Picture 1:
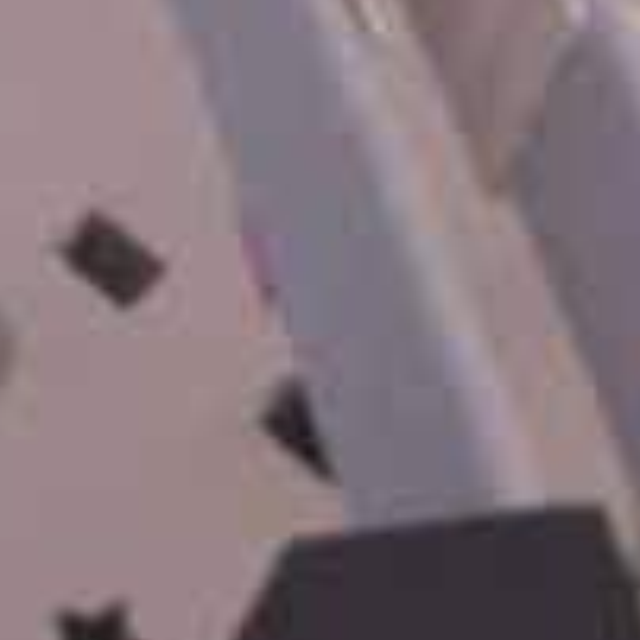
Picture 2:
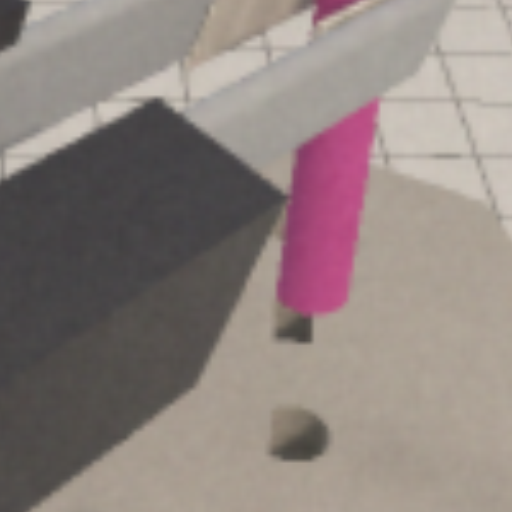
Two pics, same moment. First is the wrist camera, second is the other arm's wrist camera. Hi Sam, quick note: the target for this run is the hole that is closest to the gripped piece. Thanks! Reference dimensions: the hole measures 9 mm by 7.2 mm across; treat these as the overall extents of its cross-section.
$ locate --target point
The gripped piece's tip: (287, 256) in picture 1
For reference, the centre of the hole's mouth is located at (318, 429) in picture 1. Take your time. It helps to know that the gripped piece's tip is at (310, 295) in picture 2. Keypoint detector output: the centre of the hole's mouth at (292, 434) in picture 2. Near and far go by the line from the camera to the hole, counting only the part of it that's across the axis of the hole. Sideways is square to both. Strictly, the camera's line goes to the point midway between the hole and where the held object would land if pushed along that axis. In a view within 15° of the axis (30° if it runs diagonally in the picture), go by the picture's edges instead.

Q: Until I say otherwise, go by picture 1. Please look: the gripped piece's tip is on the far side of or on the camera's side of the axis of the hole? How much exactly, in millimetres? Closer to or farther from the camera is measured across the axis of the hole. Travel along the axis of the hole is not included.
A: 2.8 mm to the far side
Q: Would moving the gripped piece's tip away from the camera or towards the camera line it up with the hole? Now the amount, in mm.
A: 2.8 mm towards
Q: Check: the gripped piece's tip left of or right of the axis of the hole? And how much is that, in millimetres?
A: 4.9 mm left
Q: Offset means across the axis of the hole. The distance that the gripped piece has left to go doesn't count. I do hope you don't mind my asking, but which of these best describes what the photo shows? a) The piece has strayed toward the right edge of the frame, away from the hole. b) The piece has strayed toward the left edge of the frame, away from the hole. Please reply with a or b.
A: b
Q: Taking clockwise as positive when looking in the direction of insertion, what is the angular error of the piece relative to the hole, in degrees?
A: 35°
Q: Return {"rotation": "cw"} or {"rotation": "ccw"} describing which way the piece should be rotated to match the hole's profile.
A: {"rotation": "ccw"}
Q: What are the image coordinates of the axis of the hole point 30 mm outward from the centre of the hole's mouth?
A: (380, 204)
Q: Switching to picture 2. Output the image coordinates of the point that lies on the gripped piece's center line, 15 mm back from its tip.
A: (326, 182)
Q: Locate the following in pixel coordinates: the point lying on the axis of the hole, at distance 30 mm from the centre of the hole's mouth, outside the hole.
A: (322, 239)
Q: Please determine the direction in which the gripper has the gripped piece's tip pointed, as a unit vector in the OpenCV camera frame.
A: [-0.09, 0.77, 0.63]
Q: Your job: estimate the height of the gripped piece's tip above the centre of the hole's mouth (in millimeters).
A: 17.1
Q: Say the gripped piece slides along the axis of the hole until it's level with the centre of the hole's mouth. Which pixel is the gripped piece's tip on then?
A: (294, 400)
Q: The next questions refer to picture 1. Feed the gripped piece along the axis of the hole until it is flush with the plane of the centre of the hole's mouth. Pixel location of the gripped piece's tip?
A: (259, 378)
